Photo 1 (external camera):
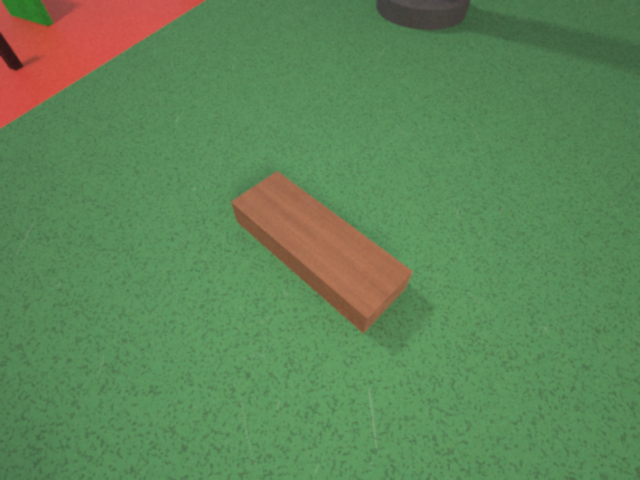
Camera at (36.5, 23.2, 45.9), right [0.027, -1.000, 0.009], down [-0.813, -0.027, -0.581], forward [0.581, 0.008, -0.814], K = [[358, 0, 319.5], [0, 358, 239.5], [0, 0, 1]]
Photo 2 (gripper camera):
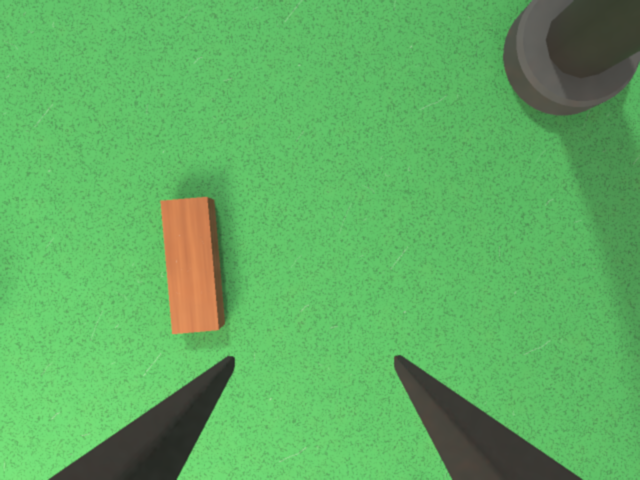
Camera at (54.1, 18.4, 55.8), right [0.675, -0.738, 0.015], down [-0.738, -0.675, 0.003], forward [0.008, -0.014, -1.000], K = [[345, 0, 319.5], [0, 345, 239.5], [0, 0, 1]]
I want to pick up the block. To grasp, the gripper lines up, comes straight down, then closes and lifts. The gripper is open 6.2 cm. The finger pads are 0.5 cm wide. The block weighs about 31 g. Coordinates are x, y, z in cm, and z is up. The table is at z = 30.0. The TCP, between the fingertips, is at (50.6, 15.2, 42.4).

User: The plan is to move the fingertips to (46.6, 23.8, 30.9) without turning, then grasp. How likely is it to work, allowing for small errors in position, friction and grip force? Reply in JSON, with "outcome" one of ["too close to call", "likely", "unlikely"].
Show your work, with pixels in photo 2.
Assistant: Open fingertips: (144, 266) and (231, 266)
Their height above the table: 0.9 cm
Way in: clear.
The fingers overlap it by 0.8 cm from their tips.
Width at the pads: 3.2 cm
Once gripped, the pads press on it head-on.
Weight: about 31 g
Center of mass: (193, 264), 0.1 cm horizontally from the middle of where it's gripped
The pads can hold that.
Answer: {"outcome": "likely"}

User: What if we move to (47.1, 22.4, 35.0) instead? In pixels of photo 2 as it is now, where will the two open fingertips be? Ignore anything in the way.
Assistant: (134, 281) and (238, 280)

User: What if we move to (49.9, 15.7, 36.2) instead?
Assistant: (245, 327) and (354, 326)

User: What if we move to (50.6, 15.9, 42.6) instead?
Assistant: (218, 350) and (380, 350)

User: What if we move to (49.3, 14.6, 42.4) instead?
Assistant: (224, 397) and (383, 396)

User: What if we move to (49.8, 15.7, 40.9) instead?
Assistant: (221, 354) and (365, 354)

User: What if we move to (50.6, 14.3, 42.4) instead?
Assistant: (251, 379) and (410, 378)

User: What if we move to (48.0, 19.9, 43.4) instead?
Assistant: (81, 337) and (256, 336)

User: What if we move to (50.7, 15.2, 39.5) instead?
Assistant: (250, 339) and (380, 338)
